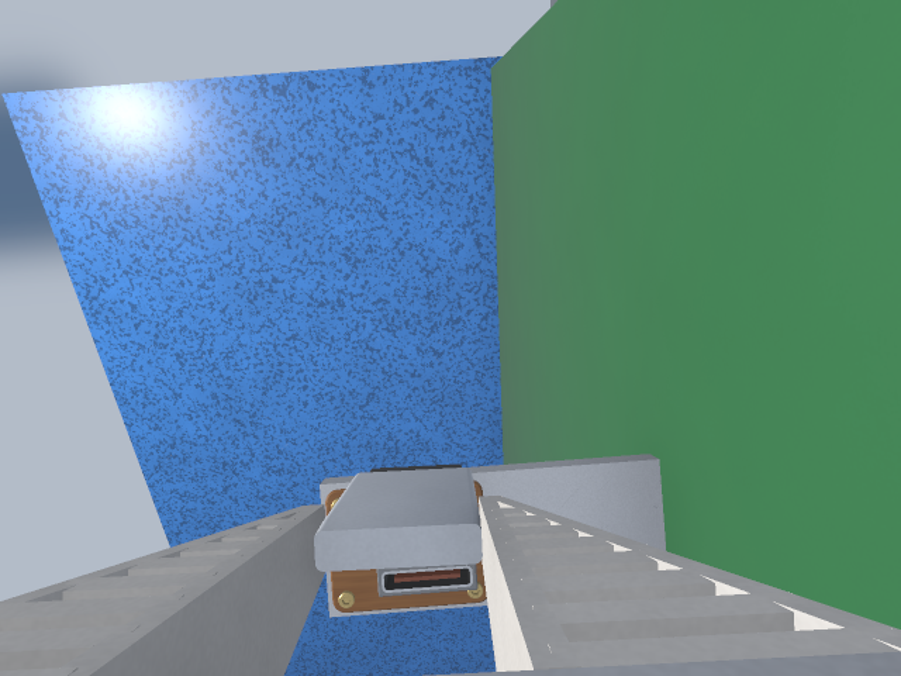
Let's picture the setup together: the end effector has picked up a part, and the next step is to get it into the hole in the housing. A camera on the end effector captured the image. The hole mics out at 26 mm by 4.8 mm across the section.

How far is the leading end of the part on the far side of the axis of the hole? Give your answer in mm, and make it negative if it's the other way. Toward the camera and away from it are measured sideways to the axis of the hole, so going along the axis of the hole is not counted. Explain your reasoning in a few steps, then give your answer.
Tip at (416, 473), hole at (427, 579)
Gap along the axis ≈ 11.8 mm
Pushed straight in, it lands at (418, 463)
Its miss has a component of 113.7 px nearer to the camera
Scale that way ≈ 3.31 px/mm
Offset = 113.7 / 3.31 = 34.4 mm
Answer: -34.4
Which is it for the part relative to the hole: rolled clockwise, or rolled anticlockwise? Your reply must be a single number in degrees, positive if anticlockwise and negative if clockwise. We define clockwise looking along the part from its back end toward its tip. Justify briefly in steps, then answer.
Across its tip, its midline runs from (371, 475) to (461, 470)
Matched to the hole, that would run from (371, 476) to (461, 469)
So it's rolled about 1° clockwise
Answer: -1
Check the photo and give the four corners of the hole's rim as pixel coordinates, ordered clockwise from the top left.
(383, 574), (469, 568), (470, 583), (384, 590)
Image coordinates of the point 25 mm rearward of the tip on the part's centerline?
(409, 500)
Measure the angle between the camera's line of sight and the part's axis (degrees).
15
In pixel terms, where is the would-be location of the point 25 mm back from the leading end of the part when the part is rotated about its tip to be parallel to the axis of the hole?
(409, 500)
